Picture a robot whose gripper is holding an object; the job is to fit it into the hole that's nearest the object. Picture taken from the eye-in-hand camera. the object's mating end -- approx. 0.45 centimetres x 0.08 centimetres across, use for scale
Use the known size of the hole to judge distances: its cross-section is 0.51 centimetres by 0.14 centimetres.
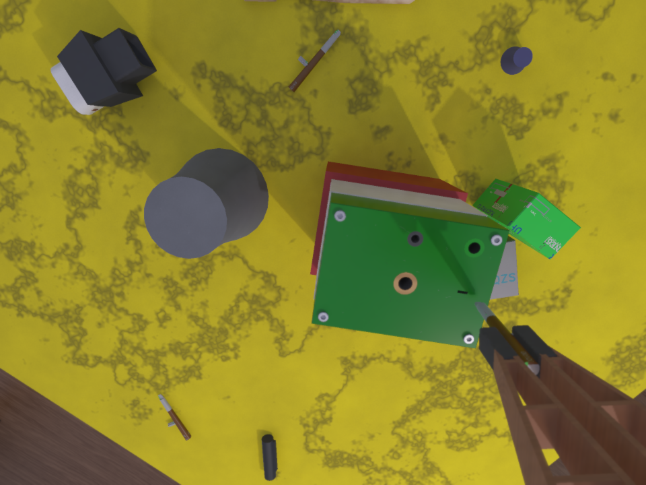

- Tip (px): [478, 302]
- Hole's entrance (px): [462, 292]
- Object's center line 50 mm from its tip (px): [520, 357]
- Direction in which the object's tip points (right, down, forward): [0.04, -0.28, 0.96]
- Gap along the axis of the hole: 3 mm
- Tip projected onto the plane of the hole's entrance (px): [476, 299]
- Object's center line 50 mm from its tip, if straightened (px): [522, 357]
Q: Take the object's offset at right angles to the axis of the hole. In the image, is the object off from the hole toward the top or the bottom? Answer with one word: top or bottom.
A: bottom
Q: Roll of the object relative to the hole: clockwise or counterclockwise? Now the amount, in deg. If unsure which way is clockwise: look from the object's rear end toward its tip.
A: Can't tell exactly from this view: somewhere between 9° clockwise and 19° counterclockwise. A closer look or another angle would help.
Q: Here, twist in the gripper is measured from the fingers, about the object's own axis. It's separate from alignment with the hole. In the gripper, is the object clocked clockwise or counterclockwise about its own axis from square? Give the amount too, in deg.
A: Can't tell exactly from this view: somewhere between 23° clockwise and 6° counterclockwise. A closer look or another angle would help.
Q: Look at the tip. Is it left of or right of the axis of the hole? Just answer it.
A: Right
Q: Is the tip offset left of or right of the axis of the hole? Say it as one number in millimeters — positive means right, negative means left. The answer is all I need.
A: 7
